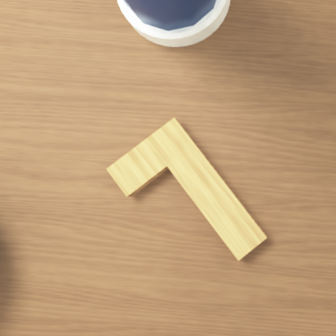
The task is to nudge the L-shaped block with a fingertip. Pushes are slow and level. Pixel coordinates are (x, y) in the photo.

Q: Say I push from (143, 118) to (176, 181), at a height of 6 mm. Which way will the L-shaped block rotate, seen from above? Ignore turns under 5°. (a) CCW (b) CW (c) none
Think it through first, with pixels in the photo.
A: In the photo, it goes mostly down.
The center of mass is at (190, 182).
The push's line passes left of the center of mass.
Pushing down, left of the center of mass, turns it counterclockwise.
Answer: a
